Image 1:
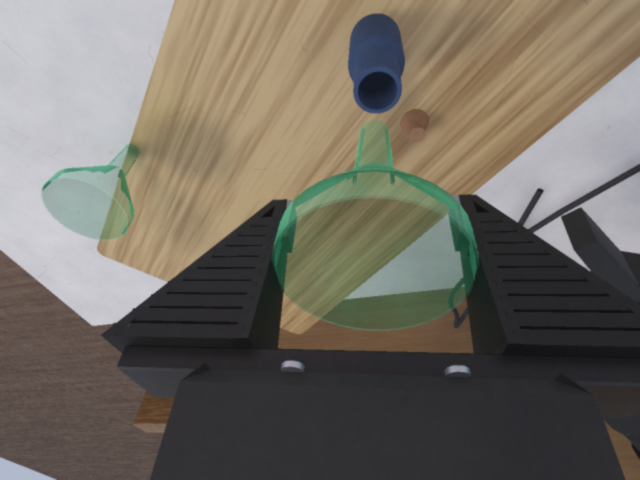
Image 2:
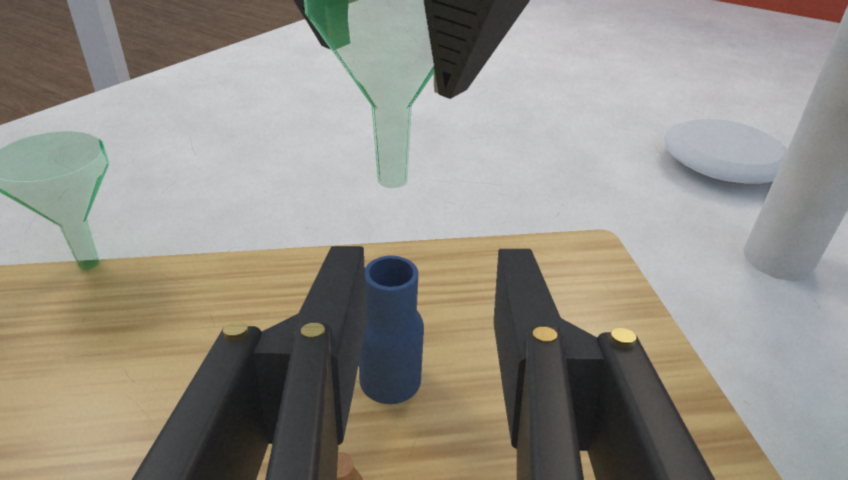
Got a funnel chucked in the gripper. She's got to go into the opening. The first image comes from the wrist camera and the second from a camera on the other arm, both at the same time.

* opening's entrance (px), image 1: [377, 91]
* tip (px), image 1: [374, 133]
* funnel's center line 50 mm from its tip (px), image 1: [372, 213]
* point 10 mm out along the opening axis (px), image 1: [377, 100]
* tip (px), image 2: [392, 180]
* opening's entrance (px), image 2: [391, 272]
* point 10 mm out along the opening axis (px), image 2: [391, 254]
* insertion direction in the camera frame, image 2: [-0.04, 0.80, 0.60]
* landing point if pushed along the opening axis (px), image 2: [391, 267]
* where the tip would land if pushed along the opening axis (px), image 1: [373, 86]
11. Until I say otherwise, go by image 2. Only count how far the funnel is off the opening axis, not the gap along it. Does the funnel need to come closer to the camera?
Yes.
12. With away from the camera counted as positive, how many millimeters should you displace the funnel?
-3.2 mm
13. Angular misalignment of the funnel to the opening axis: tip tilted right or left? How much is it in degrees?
right, 1°
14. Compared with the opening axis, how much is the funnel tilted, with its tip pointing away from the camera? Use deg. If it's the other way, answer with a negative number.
-1
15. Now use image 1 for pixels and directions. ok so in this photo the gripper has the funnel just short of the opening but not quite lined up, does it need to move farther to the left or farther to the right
farther to the right
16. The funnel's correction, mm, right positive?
2.0 mm
